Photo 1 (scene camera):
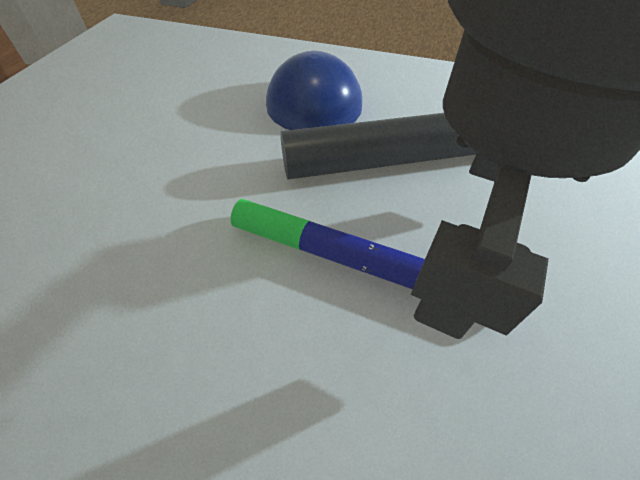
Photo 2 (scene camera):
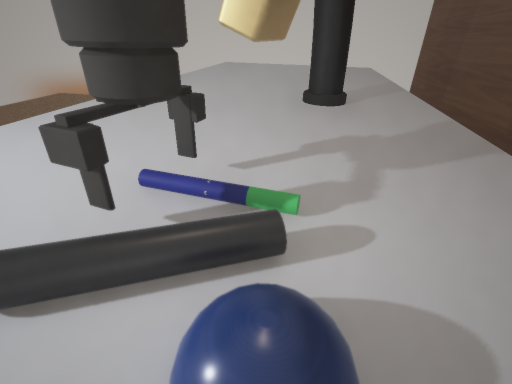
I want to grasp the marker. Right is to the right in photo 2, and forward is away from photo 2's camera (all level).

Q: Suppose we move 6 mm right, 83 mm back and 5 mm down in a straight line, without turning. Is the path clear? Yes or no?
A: No
